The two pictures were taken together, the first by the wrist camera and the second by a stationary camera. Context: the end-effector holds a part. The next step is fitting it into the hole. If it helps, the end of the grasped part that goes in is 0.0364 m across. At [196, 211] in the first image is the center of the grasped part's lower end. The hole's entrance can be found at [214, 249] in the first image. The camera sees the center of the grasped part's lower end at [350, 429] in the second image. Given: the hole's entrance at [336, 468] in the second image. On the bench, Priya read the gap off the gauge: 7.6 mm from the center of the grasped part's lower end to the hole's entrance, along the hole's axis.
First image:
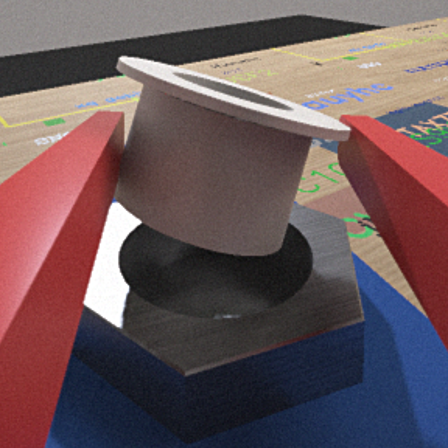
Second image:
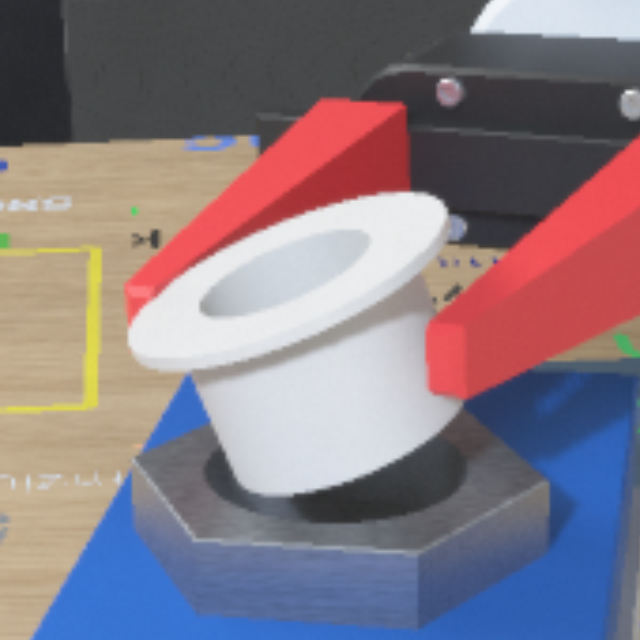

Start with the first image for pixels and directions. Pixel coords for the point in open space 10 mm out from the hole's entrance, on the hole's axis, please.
[213, 204]
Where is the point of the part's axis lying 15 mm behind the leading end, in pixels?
[217, 142]
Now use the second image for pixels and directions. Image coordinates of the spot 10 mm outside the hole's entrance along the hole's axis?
[335, 406]
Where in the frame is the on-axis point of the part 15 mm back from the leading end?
[312, 341]
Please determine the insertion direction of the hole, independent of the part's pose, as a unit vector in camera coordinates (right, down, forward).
[0.04, 0.89, 0.45]
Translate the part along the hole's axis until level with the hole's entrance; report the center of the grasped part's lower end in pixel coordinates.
[350, 476]
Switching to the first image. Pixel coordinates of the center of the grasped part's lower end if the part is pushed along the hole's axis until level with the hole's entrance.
[197, 244]
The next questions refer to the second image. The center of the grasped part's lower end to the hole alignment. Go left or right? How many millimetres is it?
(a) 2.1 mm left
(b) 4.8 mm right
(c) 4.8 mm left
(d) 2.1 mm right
a
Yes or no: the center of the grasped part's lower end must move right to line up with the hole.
No
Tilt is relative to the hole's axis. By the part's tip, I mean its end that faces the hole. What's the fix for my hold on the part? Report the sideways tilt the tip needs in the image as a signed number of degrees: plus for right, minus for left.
-21°
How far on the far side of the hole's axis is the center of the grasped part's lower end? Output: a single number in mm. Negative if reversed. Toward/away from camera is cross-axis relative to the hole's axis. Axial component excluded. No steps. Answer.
-3.3
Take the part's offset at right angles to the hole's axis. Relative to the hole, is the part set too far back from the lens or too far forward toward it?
Too far forward toward the lens, 3.3 mm.
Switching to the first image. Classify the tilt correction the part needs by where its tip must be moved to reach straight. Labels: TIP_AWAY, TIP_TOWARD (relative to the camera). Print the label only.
TIP_AWAY
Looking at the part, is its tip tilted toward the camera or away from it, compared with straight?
toward
